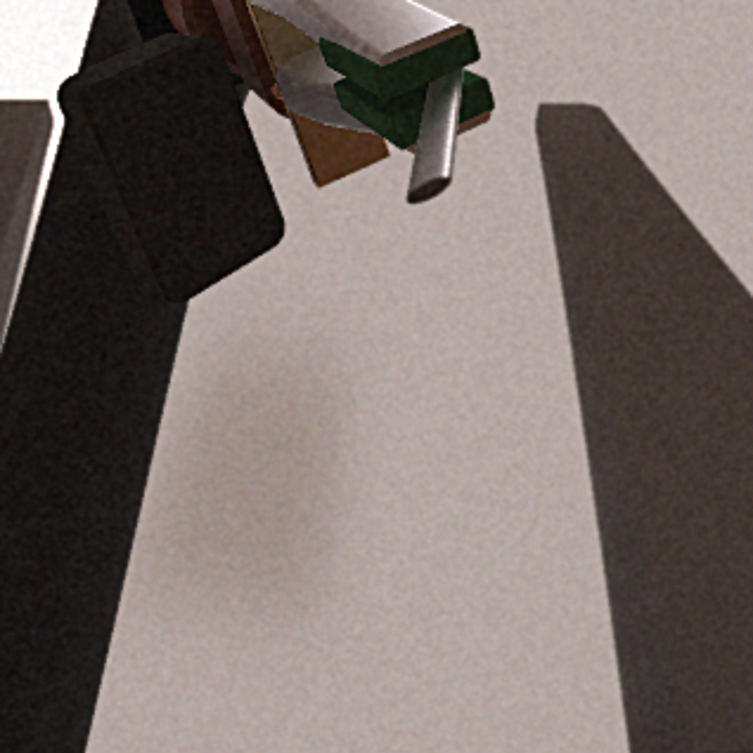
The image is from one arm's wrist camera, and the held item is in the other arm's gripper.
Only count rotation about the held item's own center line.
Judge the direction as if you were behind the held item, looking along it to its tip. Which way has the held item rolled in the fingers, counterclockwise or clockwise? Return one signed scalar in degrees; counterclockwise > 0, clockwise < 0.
-15.4
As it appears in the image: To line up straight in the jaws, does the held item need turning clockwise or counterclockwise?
clockwise
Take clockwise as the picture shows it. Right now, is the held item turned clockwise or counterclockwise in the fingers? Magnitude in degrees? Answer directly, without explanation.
counterclockwise, 15.4 deg
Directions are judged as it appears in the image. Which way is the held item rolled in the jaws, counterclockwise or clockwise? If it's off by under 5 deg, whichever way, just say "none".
counterclockwise
